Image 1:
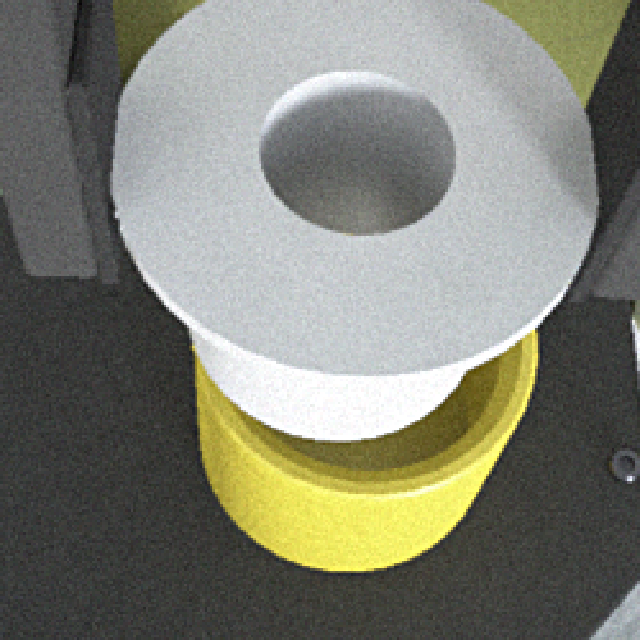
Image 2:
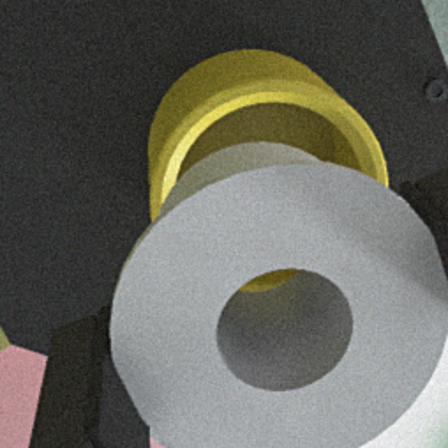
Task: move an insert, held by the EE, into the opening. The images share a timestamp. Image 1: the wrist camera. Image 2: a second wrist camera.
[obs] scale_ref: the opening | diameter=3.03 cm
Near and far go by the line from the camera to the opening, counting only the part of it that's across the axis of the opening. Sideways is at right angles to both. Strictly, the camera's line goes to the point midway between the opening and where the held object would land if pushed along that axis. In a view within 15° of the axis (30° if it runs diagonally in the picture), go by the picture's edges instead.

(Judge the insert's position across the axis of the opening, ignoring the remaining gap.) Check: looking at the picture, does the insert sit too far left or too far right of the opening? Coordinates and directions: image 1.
Too far left

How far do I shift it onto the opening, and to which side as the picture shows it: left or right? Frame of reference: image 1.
4 mm to the right

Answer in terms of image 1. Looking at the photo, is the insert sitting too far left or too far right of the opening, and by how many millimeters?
Too far left, 4 mm

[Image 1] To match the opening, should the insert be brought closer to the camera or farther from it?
Farther
